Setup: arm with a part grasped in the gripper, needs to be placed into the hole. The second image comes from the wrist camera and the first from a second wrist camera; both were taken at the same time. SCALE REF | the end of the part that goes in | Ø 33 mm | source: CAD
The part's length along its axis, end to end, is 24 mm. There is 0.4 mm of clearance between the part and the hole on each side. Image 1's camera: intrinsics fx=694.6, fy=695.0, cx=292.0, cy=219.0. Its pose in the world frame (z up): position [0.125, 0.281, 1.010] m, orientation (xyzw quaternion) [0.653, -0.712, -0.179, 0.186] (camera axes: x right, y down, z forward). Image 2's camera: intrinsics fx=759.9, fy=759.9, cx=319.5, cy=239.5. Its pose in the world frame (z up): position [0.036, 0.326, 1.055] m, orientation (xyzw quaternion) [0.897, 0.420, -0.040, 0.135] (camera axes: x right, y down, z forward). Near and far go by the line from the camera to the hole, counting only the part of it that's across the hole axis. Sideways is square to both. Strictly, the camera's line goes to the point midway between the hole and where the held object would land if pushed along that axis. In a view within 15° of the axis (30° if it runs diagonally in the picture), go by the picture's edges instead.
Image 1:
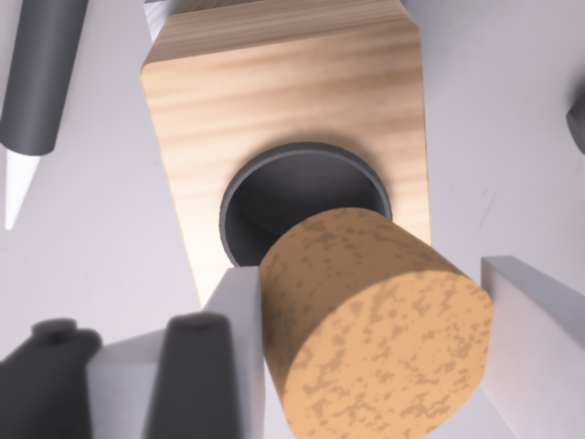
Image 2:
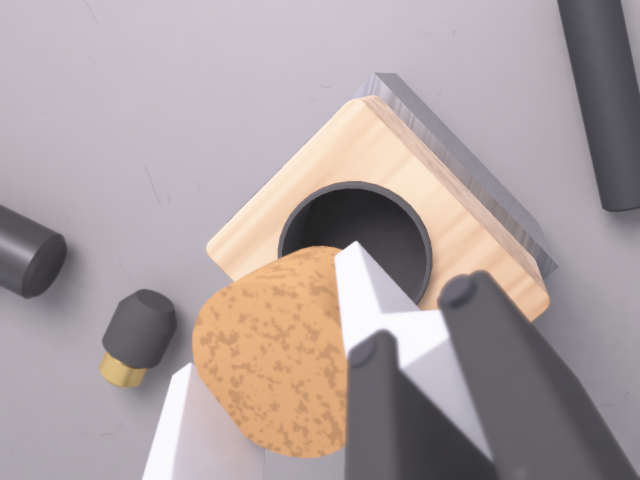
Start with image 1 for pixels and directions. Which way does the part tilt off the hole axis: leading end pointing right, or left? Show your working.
Leading end at (331, 281)
20 mm back along its center line: (384, 355)
If it were straight, that would be at (342, 359)
The difference has a component of 42.7 px right
At about 6.7 px/mm, that's 42.7 / 6.7 = 6.4 mm
Its tail end leans asin(6.4 / 20) = 19° that way, so its leading end points left
Final answer: Left

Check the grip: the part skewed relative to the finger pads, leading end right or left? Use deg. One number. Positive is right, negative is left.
-19

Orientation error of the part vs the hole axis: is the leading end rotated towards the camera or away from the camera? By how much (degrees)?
Towards, 3°

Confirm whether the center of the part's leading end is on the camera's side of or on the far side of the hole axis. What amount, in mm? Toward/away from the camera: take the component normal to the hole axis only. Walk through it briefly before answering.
Image 1: leading end at (331, 281), hole at (305, 227)
Image 2: leading end at (332, 314), hole at (352, 260)
Let g be the gap along the axis, d the offset away from image 1's camera, and s the offset to the right in image 1
s ≈ 3.7 mm
In image 1 it looks 9.8 mm out along the axis: 0.51 g + 0.86 d - 0.02 s = 9.8
In image 2 it looks 2.2 mm across the axis (right is positive): -0.96 d - 0.29 s = 2.2
Solving: g = 25.1 mm, d = -3.4 mm
Final answer: Camera's side, 3.4 mm
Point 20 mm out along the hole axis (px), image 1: (311, 283)
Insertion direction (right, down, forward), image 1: [-0.03, -0.50, 0.87]
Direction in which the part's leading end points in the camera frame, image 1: [-0.35, -0.48, 0.80]
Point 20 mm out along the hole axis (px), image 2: (338, 283)
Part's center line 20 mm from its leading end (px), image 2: (284, 363)
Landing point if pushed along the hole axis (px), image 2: (351, 281)
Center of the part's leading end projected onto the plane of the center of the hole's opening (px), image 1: (322, 211)
